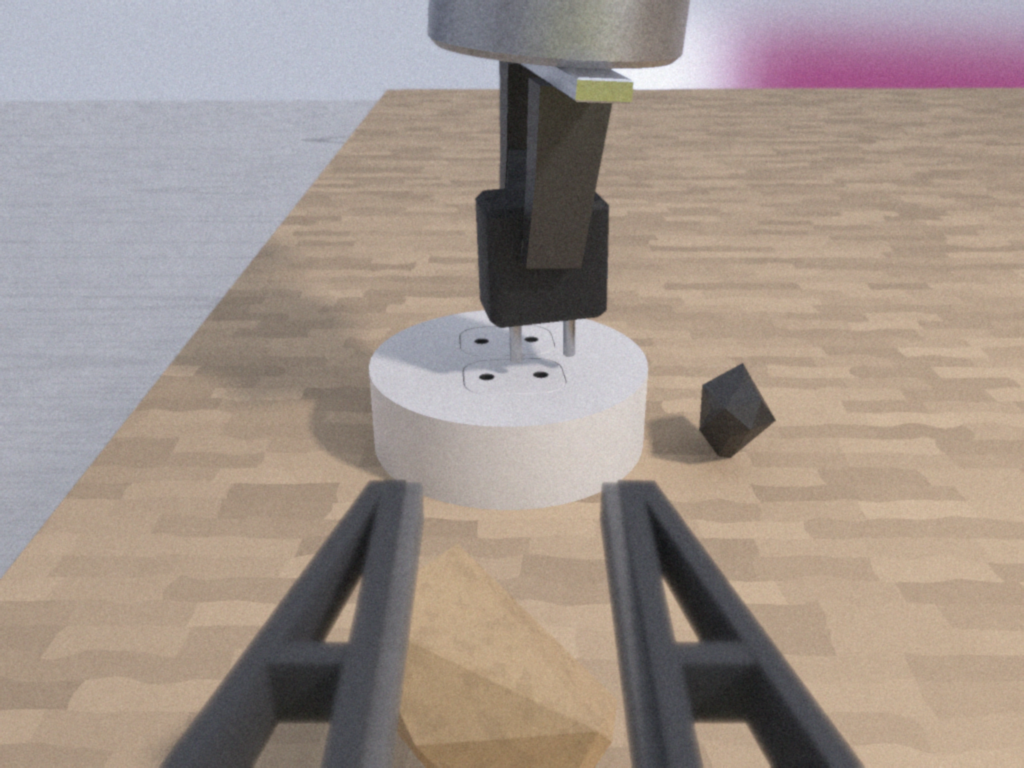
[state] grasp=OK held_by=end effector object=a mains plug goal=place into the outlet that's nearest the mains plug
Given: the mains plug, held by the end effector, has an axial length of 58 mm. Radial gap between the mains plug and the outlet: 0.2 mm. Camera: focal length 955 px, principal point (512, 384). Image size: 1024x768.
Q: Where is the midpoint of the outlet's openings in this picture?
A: (513, 375)
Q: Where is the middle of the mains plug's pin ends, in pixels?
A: (542, 358)
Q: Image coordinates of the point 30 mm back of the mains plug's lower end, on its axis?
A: (541, 277)
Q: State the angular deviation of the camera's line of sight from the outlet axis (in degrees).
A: 64°
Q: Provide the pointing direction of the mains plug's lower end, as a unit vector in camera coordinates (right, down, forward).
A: [0.03, 0.88, 0.47]
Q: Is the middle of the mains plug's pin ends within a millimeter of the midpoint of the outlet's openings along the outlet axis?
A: no
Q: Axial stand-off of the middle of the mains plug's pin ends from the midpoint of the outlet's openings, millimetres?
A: 5.9 mm
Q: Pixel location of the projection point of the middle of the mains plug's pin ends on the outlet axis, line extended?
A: (513, 360)
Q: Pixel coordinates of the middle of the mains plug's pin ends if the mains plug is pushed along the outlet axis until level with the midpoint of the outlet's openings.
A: (542, 373)
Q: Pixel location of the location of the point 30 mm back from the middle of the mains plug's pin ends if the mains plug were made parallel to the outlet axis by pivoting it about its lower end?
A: (543, 276)
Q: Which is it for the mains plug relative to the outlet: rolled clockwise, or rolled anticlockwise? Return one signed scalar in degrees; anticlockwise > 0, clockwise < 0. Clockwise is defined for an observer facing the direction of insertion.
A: 7
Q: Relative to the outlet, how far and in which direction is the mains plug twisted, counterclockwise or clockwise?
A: It's twisted 7° counterclockwise.
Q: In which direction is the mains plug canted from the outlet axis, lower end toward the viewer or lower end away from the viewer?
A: away
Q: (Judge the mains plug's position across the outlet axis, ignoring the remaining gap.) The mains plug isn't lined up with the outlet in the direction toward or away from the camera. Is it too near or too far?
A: Too far
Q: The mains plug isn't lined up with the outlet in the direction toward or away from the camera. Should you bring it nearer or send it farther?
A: Nearer
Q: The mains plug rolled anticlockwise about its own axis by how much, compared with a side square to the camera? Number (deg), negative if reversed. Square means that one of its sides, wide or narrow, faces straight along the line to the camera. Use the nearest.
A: 13
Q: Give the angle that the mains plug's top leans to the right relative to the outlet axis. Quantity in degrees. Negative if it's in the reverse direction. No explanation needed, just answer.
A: -1
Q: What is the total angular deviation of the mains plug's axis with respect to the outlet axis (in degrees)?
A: 2°
